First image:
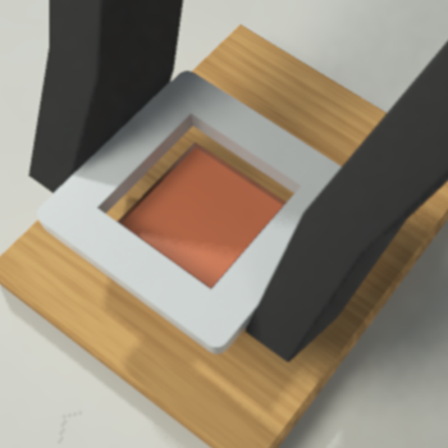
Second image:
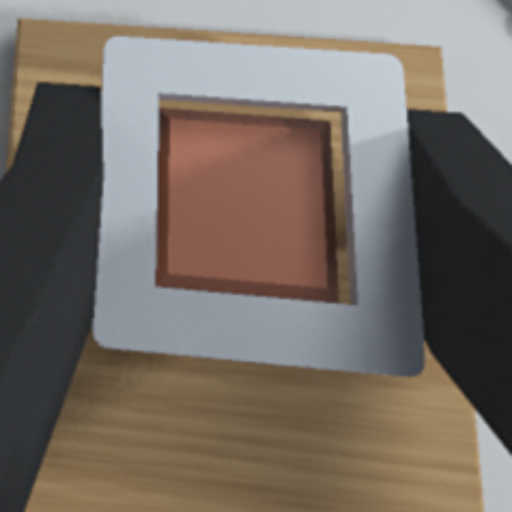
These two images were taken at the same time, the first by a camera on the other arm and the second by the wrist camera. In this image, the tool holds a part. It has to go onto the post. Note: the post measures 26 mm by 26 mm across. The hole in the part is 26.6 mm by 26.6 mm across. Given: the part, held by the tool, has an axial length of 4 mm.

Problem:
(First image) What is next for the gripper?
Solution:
It's lined up and straight, so guide it straight on.
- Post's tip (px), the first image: (203, 214)
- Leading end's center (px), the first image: (202, 207)
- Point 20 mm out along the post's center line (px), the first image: (193, 153)
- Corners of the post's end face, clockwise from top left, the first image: (195, 147), (283, 205), (211, 287), (121, 223)
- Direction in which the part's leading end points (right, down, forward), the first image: [-0.05, 0.39, 0.92]
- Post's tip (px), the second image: (245, 200)
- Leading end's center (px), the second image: (248, 198)
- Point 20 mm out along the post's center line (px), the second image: (273, 178)
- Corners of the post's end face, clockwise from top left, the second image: (169, 118), (320, 130), (327, 288), (167, 273)
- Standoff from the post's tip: 2 mm
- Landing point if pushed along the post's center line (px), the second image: (245, 200)
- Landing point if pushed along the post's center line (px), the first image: (203, 214)

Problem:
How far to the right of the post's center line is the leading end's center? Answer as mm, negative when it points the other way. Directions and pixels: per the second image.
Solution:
0
